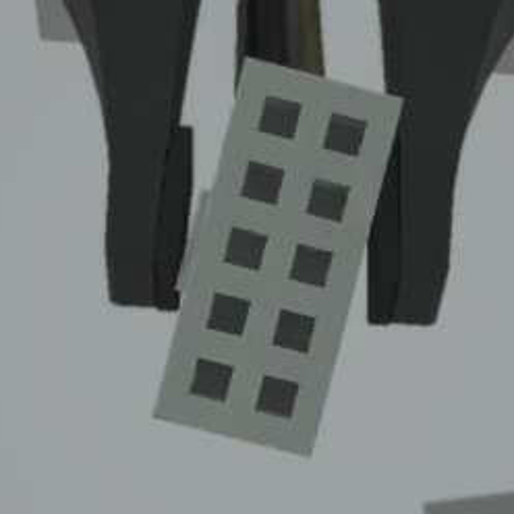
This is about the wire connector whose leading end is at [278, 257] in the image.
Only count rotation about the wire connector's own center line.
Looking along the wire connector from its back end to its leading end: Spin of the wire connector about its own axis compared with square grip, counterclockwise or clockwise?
counterclockwise
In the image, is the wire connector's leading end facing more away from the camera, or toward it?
toward
